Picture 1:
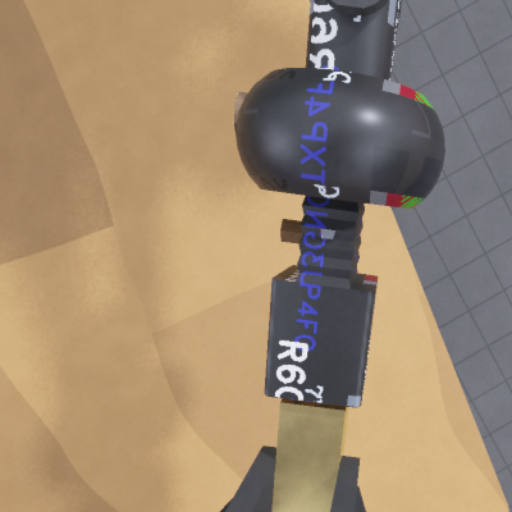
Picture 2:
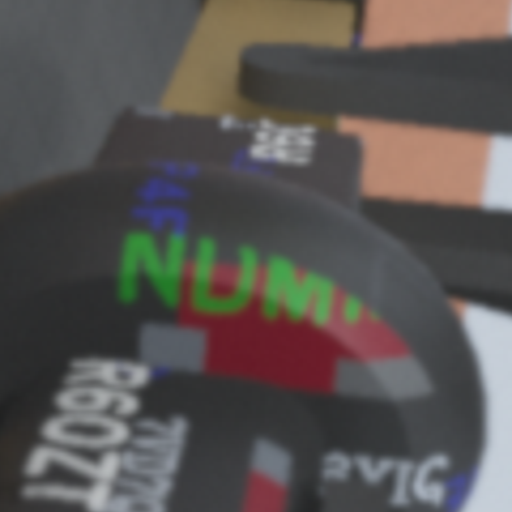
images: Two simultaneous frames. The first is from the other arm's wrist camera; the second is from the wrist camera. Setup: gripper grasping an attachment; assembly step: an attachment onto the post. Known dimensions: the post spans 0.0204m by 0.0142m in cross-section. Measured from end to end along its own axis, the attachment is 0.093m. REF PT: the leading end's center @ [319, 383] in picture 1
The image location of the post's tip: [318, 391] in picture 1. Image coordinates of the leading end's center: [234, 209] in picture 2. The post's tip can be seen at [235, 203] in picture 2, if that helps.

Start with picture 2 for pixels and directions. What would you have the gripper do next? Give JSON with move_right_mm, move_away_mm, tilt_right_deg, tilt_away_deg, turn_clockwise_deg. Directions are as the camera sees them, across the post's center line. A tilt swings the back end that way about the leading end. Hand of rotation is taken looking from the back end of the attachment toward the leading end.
{"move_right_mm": 0.0, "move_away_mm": 0.0, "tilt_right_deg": 0, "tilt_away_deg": 0, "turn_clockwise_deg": 0}
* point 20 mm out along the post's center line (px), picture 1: [326, 307]
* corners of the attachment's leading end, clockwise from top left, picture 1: [285, 362], [366, 372], [360, 408], [262, 396]
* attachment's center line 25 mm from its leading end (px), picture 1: [330, 275]
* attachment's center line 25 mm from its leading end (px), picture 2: [211, 292]
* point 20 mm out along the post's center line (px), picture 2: [218, 267]
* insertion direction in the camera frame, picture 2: [0.03, -0.36, 0.93]
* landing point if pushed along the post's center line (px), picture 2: [235, 203]
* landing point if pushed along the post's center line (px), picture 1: [318, 391]
